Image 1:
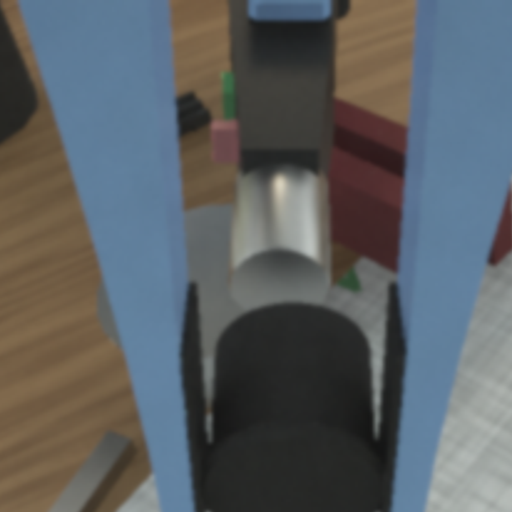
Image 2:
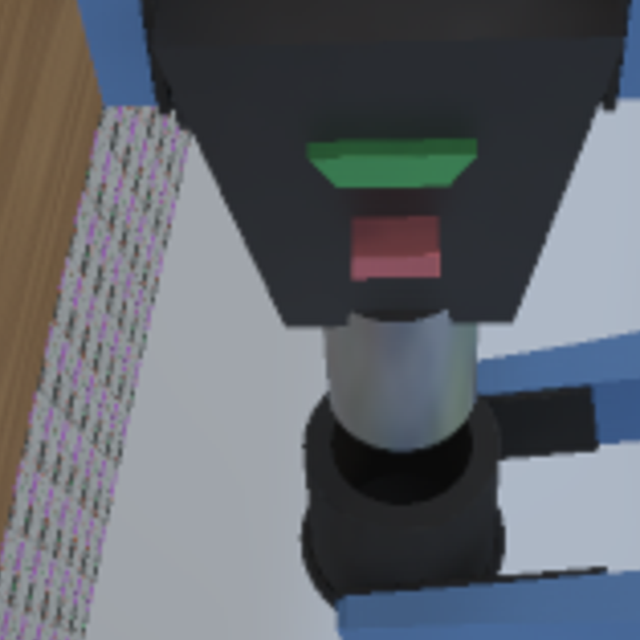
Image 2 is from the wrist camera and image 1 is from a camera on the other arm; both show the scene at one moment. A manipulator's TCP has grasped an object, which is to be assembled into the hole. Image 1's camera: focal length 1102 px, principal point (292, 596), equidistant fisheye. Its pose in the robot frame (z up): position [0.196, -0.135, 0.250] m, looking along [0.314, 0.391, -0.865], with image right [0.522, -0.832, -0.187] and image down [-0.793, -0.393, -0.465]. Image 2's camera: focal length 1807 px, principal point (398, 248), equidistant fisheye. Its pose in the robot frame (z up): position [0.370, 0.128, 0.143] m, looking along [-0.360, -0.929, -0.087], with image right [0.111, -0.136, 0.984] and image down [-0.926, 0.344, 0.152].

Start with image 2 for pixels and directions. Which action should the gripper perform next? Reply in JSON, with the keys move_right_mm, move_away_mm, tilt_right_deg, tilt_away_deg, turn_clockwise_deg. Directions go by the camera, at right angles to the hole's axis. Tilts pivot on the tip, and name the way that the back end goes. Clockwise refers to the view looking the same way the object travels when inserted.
{"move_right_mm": -0.1, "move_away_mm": 2.1, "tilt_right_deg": 1, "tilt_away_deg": 0, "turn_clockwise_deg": 0}

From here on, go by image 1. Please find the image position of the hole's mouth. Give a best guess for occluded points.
(292, 355)

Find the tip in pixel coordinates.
(279, 285)

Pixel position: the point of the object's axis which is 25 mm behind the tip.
(281, 187)

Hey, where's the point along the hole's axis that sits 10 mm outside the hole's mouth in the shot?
(292, 307)

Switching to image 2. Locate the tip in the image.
(402, 389)

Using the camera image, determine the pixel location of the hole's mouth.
(401, 443)

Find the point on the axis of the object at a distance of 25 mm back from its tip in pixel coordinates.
(397, 251)

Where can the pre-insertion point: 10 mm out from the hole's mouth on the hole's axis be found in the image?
(401, 397)

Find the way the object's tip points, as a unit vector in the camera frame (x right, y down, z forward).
[0.02, 0.60, 0.80]

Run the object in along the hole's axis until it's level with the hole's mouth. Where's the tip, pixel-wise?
(403, 458)

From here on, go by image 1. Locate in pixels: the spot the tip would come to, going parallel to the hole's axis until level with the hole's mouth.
(278, 354)

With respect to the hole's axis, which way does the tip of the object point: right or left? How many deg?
0°
